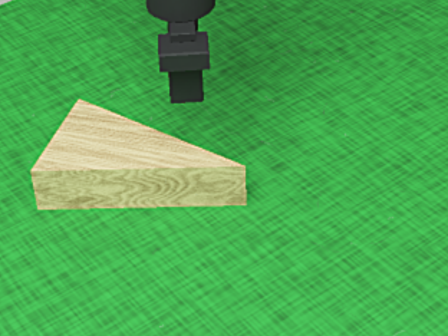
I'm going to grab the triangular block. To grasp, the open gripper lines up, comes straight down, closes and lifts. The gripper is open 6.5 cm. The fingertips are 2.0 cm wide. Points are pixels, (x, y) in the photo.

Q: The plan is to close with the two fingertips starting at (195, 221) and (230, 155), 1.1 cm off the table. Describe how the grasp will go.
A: It's held firmly, and lifts cleanly.
